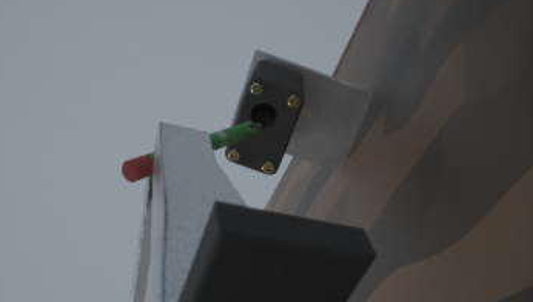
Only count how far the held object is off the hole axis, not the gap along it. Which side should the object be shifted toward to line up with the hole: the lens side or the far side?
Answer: the lens side

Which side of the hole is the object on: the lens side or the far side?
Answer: the far side

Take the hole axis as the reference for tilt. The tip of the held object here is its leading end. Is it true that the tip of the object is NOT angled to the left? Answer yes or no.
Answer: yes

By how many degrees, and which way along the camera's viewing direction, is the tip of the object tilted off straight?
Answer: 6° away from the camera
